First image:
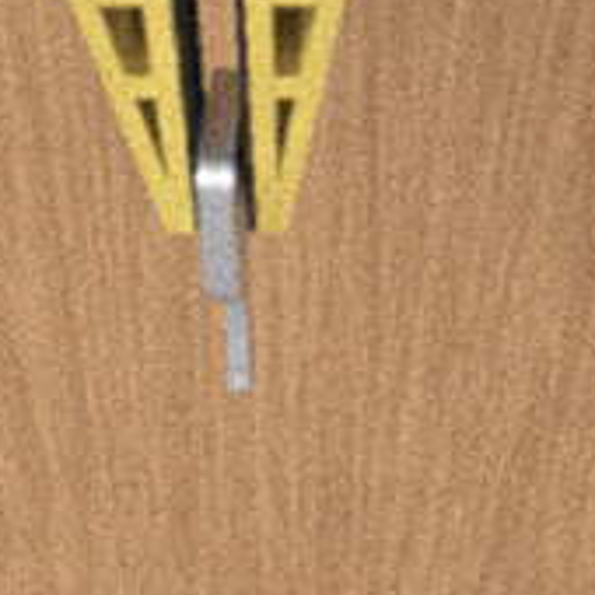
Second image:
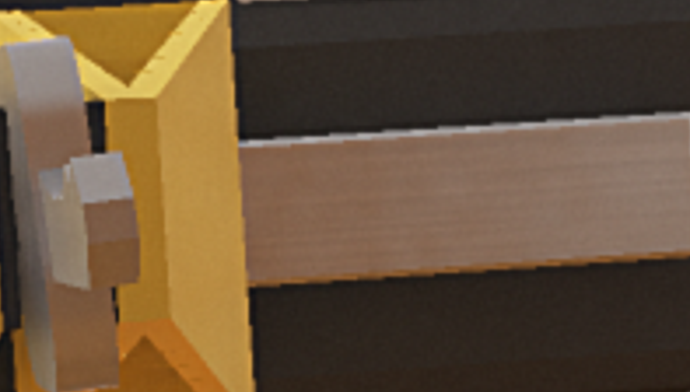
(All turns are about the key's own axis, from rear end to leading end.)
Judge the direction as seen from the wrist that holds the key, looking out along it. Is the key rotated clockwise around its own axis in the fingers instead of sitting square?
yes
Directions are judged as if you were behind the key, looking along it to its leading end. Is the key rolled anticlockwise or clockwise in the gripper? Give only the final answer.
clockwise
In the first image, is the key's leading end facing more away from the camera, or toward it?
away
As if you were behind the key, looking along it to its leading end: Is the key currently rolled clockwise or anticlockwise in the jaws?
clockwise
